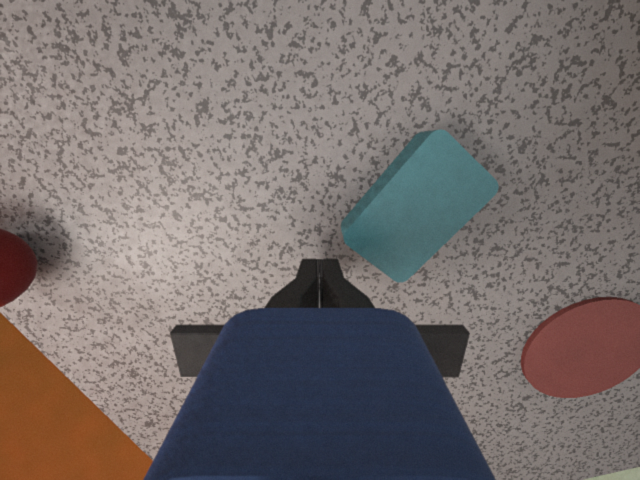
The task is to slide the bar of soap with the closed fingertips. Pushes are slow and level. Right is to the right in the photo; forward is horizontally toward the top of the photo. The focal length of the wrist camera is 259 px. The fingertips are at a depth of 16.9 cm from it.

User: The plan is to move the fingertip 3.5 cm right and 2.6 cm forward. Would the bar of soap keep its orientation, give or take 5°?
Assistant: Yes.

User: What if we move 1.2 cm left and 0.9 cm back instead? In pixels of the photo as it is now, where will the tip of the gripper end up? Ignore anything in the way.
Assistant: [301, 285]
